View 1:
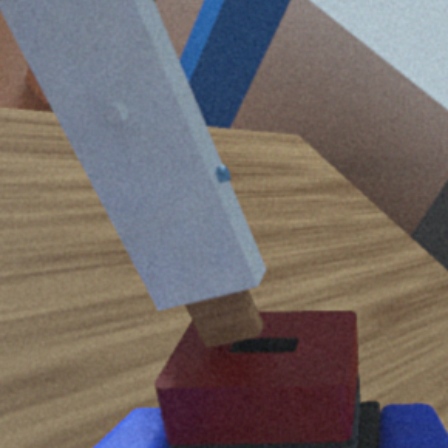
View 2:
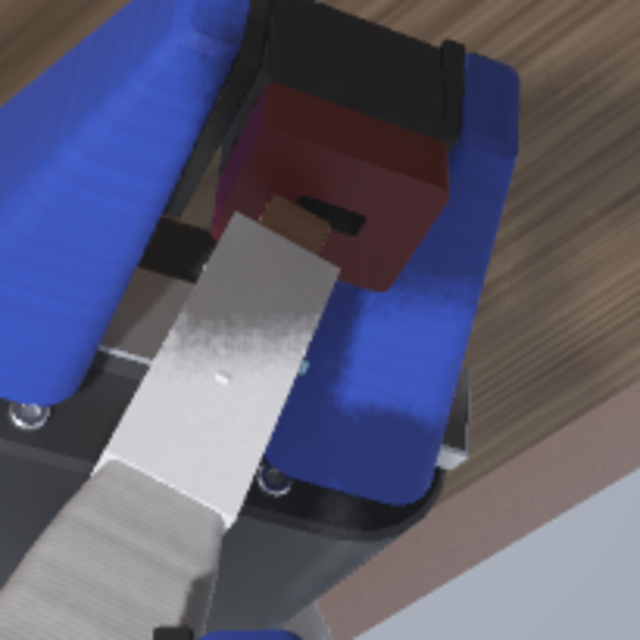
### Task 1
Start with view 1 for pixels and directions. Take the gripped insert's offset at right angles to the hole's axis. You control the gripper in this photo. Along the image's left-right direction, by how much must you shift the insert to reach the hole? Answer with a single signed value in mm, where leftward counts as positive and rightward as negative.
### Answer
-2.8 mm

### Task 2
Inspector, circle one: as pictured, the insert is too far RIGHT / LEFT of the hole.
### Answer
Left

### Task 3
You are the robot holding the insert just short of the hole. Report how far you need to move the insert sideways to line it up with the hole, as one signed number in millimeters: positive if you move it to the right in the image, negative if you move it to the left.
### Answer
+2.8 mm

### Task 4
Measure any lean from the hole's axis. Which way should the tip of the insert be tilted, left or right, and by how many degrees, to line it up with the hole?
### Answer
Left, 15 degrees

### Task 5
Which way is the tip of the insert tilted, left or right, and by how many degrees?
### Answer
Right, 15 degrees

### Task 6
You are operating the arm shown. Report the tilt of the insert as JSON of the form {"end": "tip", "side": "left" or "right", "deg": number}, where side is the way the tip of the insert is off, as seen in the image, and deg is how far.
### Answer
{"end": "tip", "side": "right", "deg": 15}
